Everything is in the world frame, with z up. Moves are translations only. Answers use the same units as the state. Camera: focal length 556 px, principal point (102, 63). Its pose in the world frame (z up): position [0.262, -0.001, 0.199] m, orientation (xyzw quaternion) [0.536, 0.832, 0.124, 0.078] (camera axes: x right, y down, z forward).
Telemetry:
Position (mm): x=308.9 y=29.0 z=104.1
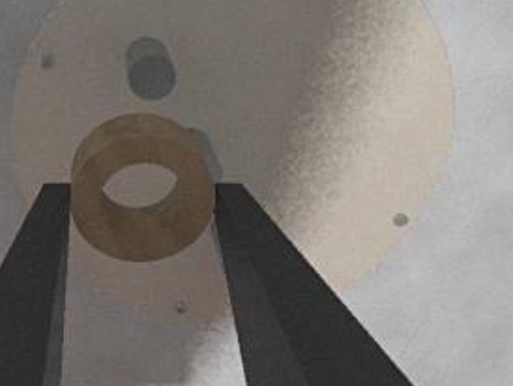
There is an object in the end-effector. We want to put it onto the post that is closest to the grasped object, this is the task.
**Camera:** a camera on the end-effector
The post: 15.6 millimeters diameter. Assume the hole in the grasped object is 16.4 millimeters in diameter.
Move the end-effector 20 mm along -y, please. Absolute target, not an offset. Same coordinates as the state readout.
x=308.9 y=9.0 z=104.1
